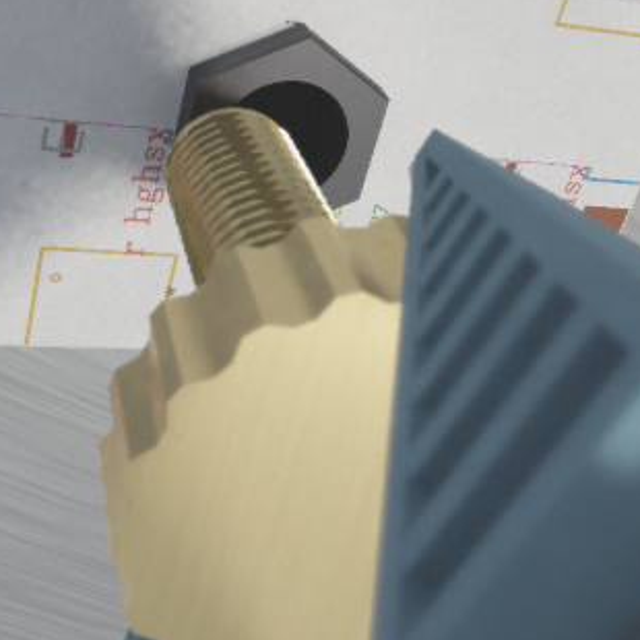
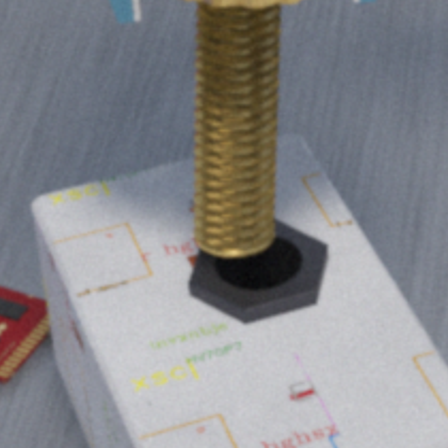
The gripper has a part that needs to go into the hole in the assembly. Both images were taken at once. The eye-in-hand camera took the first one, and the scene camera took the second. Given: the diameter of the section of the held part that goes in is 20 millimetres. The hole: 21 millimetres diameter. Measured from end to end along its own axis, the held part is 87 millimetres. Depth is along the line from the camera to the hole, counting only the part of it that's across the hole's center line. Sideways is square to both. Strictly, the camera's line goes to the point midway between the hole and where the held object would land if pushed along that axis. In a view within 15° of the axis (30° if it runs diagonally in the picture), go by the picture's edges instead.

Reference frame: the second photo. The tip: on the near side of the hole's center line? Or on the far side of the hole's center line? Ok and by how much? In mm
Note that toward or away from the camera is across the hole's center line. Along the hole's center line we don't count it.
far side, 6.9 mm
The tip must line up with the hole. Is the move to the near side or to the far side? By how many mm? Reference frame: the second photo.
near side, 6.9 mm
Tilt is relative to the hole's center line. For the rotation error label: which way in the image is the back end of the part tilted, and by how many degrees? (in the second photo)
Right, 5.2°
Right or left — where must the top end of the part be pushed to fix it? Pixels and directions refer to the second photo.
It must be pushed to the left.
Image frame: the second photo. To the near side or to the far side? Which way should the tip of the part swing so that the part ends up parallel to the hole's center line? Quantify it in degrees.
far side, 8.1 deg
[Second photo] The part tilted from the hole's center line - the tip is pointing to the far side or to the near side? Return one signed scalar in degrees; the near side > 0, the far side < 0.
+8.1
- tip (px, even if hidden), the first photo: [229, 167]
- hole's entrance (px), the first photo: [282, 143]
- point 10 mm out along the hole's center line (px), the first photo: [300, 177]
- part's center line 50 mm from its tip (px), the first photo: [297, 329]
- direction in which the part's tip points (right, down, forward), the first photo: [-0.19, -0.44, 0.88]
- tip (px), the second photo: [233, 237]
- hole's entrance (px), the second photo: [258, 261]
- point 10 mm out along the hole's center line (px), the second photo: [256, 229]
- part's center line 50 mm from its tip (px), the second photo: [237, 50]
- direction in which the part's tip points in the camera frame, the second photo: [-0.06, 0.89, 0.46]
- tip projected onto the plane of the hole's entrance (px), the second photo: [234, 245]
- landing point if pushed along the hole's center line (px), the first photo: [225, 159]
